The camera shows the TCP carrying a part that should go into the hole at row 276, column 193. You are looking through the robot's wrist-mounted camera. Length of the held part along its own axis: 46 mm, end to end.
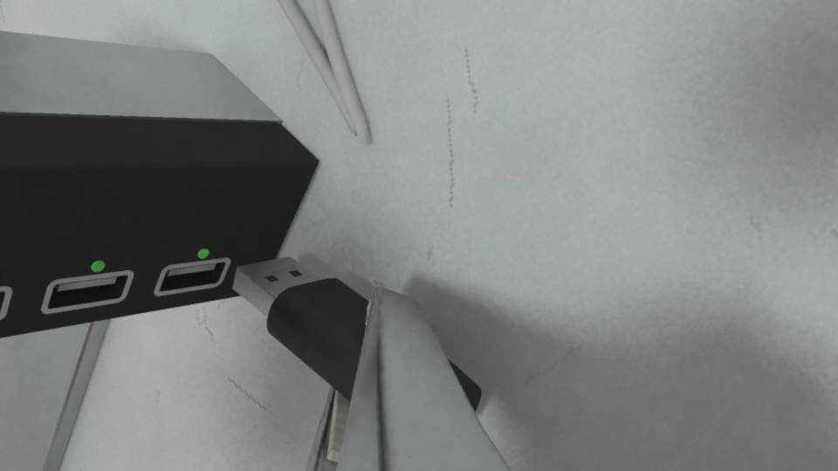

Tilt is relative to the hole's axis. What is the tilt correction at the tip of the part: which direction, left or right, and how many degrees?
Right, 7°

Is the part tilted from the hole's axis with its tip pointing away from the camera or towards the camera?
Away

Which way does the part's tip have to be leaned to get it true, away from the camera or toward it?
Toward

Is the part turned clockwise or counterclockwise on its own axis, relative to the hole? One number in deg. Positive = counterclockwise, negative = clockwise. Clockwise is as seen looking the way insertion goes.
4

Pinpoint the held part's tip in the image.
(261, 271)

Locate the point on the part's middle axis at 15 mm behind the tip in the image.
(315, 314)

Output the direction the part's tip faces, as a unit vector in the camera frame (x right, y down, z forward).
[-0.71, -0.45, 0.55]

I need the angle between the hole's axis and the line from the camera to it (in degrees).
54

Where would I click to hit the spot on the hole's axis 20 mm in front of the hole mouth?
(255, 351)

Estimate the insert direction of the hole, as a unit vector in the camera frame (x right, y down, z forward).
[-0.65, -0.60, 0.46]

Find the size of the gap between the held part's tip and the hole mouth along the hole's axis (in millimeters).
7.5

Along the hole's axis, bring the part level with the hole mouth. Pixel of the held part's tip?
(238, 245)

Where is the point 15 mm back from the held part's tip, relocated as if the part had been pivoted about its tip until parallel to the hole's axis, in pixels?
(311, 327)
